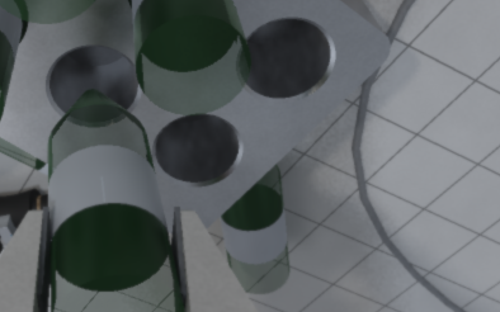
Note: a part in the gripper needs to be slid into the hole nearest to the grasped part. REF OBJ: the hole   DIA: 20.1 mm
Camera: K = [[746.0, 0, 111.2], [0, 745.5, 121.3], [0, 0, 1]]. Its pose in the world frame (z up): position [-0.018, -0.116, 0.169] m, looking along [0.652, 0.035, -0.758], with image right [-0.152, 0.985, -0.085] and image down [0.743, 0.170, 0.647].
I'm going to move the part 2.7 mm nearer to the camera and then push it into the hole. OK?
No. That move goes the wrong way. Tilt the part's tail end 5 degrees to the left, pivoting on its tip. Shift the part 2.7 mm further from the camera. Then push it straight in.
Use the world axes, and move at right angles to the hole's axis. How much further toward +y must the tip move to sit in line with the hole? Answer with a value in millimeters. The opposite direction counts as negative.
0.5
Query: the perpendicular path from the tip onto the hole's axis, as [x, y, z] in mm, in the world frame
[2.7, 0.5, 0.3]
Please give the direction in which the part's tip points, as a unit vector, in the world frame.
[0.14, -0.15, -0.98]
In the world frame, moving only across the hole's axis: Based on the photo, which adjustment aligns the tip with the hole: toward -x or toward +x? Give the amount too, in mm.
+x, 2.7 mm
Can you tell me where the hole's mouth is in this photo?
(93, 87)
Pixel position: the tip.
(92, 98)
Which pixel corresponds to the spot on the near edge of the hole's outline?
(95, 48)
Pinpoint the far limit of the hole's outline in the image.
(92, 124)
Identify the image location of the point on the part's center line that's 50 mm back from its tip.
(112, 266)
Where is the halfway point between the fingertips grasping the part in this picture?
(111, 226)
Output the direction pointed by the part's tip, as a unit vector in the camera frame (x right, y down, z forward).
[-0.08, -0.56, 0.83]
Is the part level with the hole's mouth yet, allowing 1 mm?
no
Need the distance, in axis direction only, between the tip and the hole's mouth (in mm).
9.1 mm
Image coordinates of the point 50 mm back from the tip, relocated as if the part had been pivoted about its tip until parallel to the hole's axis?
(85, 267)
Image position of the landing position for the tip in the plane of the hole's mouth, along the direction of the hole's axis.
(93, 77)
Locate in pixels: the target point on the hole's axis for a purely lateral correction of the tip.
(92, 109)
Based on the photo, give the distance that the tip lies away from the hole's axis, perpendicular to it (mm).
2.7 mm
